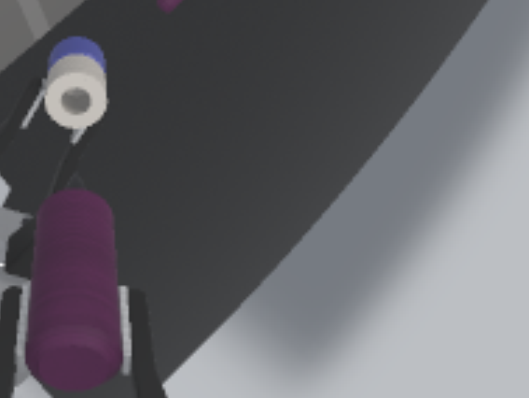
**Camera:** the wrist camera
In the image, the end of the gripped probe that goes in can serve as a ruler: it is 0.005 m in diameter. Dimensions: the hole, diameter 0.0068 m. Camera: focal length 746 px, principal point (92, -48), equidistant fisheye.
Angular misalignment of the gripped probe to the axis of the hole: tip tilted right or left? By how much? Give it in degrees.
0 deg

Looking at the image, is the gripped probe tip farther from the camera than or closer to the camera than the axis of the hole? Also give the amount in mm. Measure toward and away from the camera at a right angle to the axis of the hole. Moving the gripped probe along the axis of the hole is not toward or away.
Farther, 3.9 mm

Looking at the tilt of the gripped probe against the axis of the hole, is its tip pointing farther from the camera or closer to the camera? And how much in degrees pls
Farther, 1 deg

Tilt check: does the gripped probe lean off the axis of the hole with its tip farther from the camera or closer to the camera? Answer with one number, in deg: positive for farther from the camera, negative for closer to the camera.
1
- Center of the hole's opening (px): (76, 101)
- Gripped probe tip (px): (75, 174)
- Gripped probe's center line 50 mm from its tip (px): (73, 355)
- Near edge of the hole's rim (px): (76, 87)
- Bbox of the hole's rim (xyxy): [60, 87, 91, 114]
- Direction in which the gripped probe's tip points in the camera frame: [-0.01, -0.25, 0.97]
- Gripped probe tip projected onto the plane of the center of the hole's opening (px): (76, 116)
